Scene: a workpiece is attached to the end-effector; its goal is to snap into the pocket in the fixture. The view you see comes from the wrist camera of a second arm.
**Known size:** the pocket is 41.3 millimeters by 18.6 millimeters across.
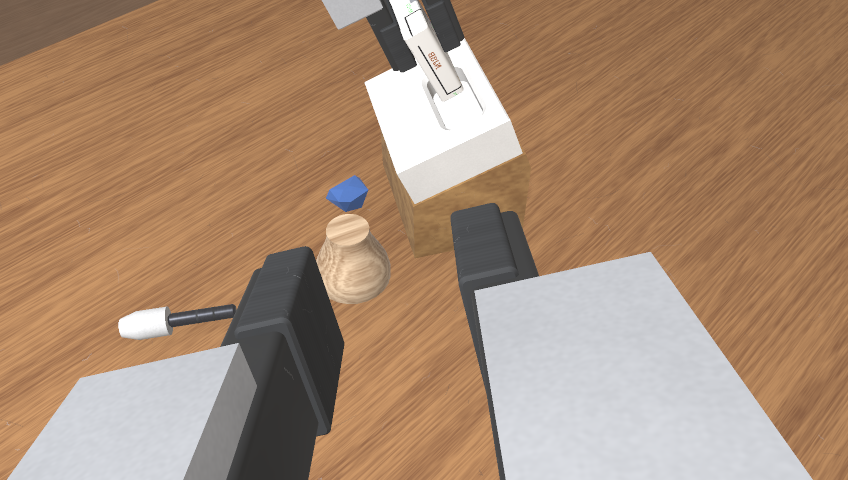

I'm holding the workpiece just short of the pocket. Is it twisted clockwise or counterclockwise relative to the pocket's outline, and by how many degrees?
Clockwise, 2.0 degrees.

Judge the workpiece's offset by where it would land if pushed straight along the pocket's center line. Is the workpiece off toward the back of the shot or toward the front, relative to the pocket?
Toward the front

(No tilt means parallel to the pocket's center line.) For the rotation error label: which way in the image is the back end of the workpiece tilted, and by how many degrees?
Left, 5.4°

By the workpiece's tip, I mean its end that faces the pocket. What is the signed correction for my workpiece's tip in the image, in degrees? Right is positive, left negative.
-5.4°
